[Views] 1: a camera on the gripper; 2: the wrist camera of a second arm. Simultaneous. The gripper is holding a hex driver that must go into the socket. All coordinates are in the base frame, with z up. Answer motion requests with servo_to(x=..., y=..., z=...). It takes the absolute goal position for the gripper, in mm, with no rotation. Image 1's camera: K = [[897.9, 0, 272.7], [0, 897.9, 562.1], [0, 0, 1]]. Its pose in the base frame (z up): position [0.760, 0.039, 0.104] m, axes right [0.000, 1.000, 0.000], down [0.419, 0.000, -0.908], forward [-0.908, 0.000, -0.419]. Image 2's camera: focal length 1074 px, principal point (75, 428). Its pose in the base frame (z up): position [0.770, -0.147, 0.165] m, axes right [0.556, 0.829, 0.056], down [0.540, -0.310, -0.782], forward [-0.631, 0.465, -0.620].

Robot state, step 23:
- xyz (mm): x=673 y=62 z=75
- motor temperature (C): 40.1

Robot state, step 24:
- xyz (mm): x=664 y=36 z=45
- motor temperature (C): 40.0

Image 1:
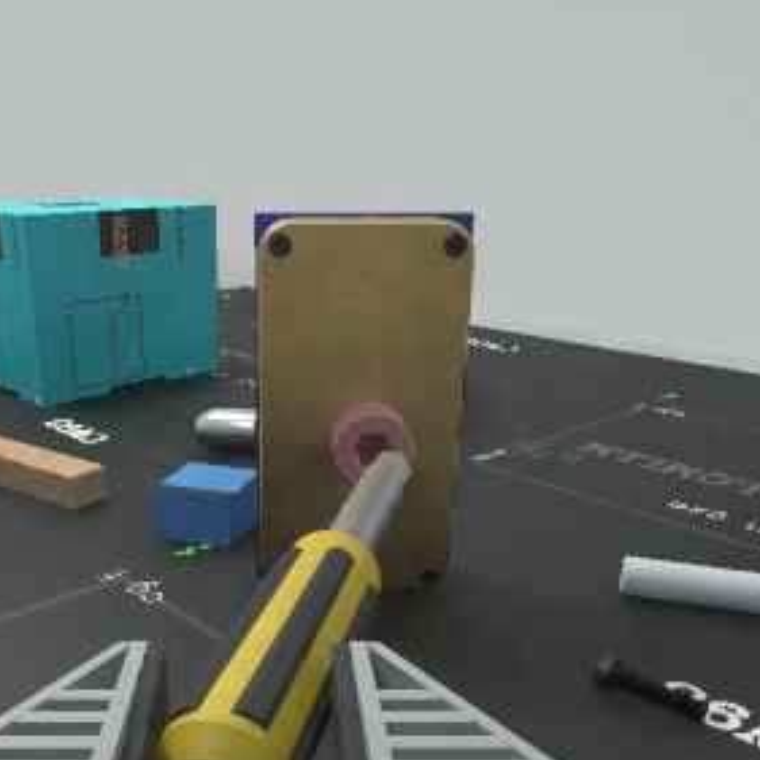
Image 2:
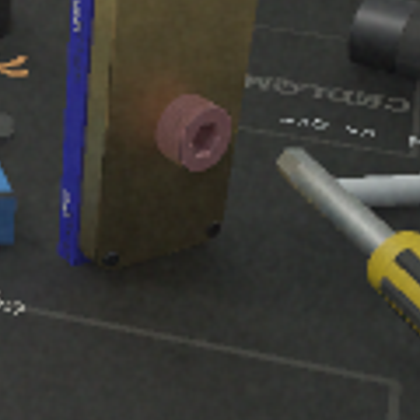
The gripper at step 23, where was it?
x=673 y=62 z=75
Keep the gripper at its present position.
servo_to(x=664, y=36, z=45)
